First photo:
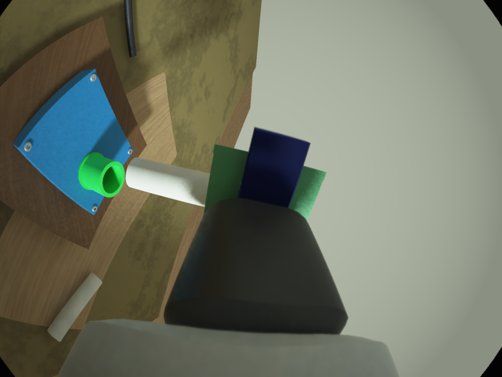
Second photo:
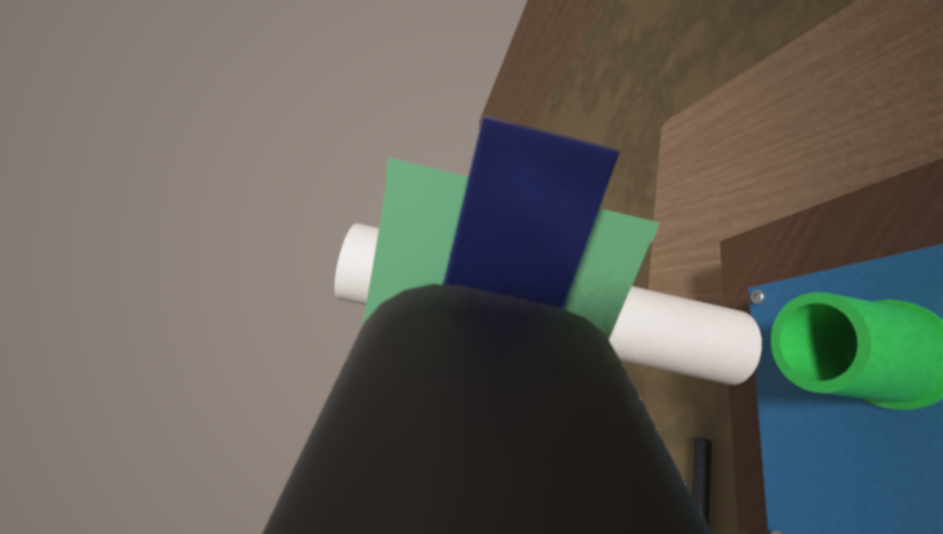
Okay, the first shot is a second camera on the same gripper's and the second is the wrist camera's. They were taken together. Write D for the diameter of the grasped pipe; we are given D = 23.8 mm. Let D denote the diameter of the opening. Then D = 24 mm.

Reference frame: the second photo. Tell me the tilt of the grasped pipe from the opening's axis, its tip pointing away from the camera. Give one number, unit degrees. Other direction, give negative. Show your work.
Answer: Tip at [732, 347]
50 mm back along its center line: [584, 314]
If it were straight, that would be at [591, 325]
The difference has a component of 10.1 px away from the camera
At about 1.59 px/mm, that's 10.1 / 1.59 = 6.4 mm
Its back end leans asin(6.4 / 50) = 7° that way, so its tip points towards the camera
Answer: -7
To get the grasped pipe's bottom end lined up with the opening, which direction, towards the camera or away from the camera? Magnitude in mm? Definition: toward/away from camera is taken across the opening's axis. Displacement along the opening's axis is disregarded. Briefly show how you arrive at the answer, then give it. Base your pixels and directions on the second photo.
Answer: The second photo: tip at [732, 347], opening at [815, 341]
The first photo: tip at [134, 172], opening at [112, 179]
Let g be the gap along the axis, d the offset away from the second photo's camera, and s the offset downward in the second photo
s ≈ 5.9 mm
In the second photo it looks 20.3 mm out along the axis: 0.63 g + 0.78 d - 0.02 s = 20.3
In the first photo it looks -11.5 mm across the axis (down is positive): -0.86 d - 0.51 s = -11.5
Solving: g = 20.2 mm, d = 9.9 mm
Answer: 9.9 mm towards
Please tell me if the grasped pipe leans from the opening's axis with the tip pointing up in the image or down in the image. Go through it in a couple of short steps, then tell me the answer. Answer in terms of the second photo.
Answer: Tip at [732, 347]
50 mm back along its center line: [584, 314]
If it were straight, that would be at [591, 325]
The difference has a component of 10.0 px up in the image
At about 3.27 px/mm, that's 10.0 / 3.27 = 3.1 mm
Its back end leans asin(3.1 / 50) = 4° that way, so its tip points down in the image
Answer: down
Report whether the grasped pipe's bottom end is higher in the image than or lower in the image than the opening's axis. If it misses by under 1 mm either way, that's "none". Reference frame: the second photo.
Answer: lower
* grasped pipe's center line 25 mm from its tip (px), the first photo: [161, 179]
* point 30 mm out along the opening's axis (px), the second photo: [733, 327]
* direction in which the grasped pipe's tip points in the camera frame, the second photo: [0.97, 0.22, 0.06]
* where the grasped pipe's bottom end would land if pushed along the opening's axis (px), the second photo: [784, 354]
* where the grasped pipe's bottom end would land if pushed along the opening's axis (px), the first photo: [117, 166]
